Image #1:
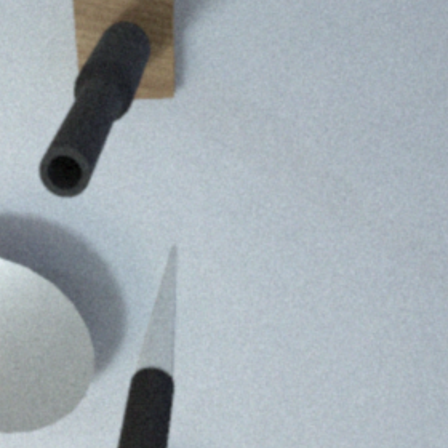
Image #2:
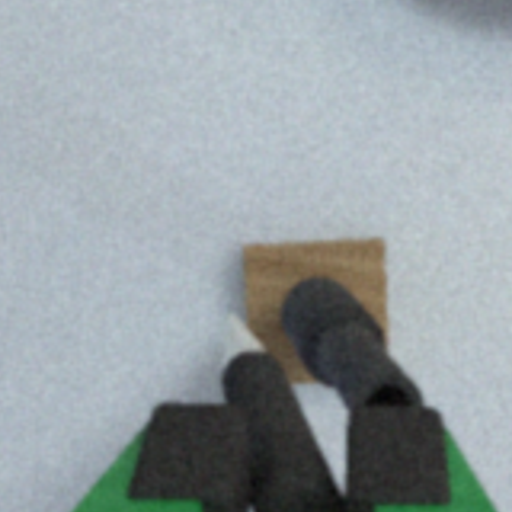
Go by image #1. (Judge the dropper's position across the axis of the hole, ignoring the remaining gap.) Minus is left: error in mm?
27 mm
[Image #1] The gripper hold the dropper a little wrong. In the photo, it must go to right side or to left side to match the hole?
Left side
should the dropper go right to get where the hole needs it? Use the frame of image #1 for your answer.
no
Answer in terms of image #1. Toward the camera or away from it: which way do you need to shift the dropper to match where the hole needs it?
Toward
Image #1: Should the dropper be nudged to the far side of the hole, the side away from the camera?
No
